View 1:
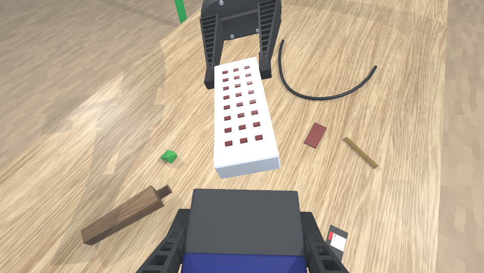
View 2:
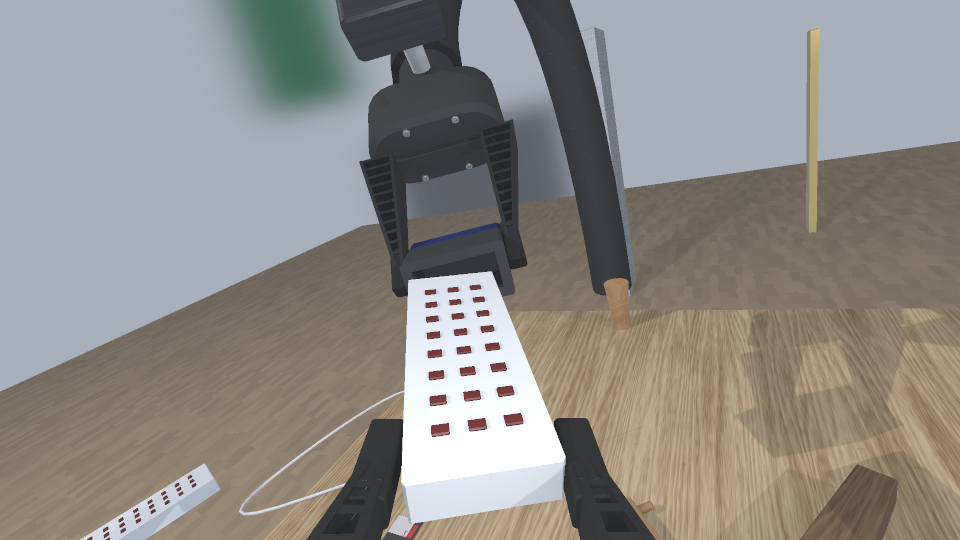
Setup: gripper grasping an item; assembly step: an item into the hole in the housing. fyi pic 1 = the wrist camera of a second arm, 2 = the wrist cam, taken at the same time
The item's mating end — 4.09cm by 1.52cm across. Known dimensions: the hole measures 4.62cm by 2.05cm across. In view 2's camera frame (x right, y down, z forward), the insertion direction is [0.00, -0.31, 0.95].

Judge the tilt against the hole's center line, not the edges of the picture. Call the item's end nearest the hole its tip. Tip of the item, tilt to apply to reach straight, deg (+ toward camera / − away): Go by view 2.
-4.3°
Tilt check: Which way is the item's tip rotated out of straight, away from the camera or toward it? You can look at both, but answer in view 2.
The tip is rotated 4.3° toward the camera.
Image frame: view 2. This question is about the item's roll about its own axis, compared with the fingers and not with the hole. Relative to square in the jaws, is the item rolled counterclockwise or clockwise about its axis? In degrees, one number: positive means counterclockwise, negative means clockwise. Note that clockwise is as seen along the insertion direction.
2.8
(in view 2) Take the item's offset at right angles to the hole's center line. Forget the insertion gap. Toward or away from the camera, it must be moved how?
Away from the camera
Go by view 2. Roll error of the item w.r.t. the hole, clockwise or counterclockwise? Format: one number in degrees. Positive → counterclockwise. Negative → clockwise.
-11.3
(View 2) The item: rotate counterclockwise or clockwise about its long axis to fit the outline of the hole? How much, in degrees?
11.3 degrees counterclockwise
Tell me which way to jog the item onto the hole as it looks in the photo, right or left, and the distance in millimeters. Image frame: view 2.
Right, 2.5 millimeters
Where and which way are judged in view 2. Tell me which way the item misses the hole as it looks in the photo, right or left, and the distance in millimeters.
Left, 2.5 millimeters
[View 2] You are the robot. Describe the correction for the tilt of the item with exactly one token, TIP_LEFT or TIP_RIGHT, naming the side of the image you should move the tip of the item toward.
TIP_RIGHT
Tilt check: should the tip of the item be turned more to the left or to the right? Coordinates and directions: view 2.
right
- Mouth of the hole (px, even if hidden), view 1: (245, 198)
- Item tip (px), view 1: (248, 168)
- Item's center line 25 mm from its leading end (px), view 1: (244, 138)
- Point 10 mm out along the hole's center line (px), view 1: (245, 182)
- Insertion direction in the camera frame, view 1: [-0.03, 0.84, -0.55]
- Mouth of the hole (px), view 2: (457, 279)
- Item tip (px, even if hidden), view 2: (451, 288)
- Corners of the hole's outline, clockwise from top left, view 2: (411, 272), (494, 251), (503, 286), (422, 306)
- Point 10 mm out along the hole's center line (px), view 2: (457, 286)
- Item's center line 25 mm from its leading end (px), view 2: (455, 313)
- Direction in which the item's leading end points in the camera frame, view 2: [-0.14, -0.40, 0.91]
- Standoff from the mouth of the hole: 18.6 mm
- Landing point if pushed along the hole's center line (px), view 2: (453, 276)
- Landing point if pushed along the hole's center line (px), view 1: (248, 197)
